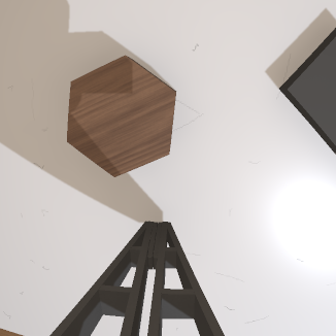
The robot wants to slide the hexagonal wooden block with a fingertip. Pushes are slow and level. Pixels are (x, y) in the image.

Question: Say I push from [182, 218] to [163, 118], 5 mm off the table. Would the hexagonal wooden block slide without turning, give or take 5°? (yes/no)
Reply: no
